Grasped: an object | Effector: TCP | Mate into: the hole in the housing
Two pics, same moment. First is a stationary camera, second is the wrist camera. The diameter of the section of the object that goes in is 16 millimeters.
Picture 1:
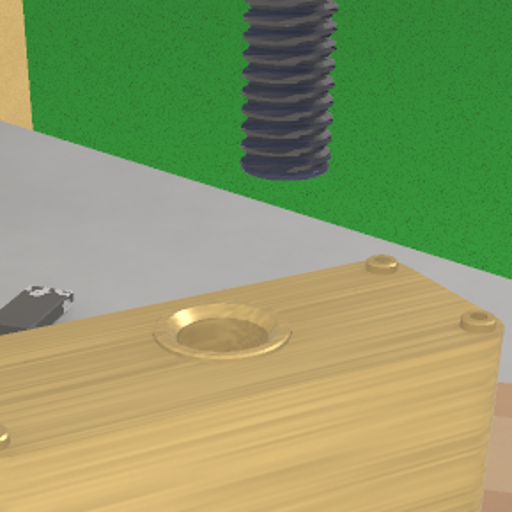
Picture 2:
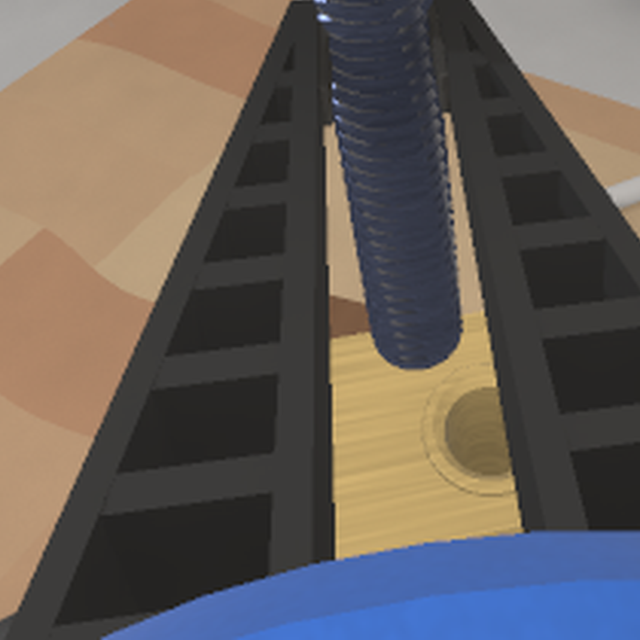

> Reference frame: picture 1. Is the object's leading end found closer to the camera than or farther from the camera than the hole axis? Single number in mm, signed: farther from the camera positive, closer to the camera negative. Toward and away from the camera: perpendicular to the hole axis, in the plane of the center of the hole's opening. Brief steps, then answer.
Picture 1: tip at (284, 169), hole at (222, 326)
Picture 2: tip at (417, 330), hole at (489, 423)
Let g be the gap along the axis, d the offset away from picture 1's camera, and s the offset to the right in picture 1
s ≈ 10.8 mm
In picture 1 it looks 27.0 mm out along the axis: 0.91 g + 0.42 d - 0.01 s = 27.0
In picture 2 it looks 14.0 mm out along the axis: 0.53 g - 0.81 d + 0.26 s = 14.0
Solving: g = 27.8 mm, d = 4.4 mm
Answer: 4.4

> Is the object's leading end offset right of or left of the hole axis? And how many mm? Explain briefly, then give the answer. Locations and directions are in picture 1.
Tip at (284, 169), hole at (222, 326)
Gap along the axis ≈ 27.9 mm
Pushed straight in, it lands at (281, 317)
Its miss has a component of 59.0 px right
Scale that way ≈ 5.47 px/mm
Offset = 59.0 / 5.47 = 10.8 mm
Answer: 10.8 mm right

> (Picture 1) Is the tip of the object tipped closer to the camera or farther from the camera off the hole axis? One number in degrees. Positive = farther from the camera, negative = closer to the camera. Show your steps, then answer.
Tip at (284, 169)
20 mm back along its center line: (289, 49)
If it were straight, that would be at (287, 50)
The difference has a component of 0.9 px farther from the camera
At about 1.32 px/mm, that's 0.9 / 1.32 = 0.7 mm
Its top leans asin(0.7 / 20) = 2° that way, so its tip points closer to the camera
Answer: -2
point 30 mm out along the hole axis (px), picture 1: (221, 164)
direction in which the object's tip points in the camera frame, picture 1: [0.01, 0.89, 0.46]
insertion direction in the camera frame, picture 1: [0.02, 0.87, 0.49]
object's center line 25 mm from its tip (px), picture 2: (404, 230)
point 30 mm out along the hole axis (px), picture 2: (485, 316)
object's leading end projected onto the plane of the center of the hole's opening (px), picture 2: (426, 428)
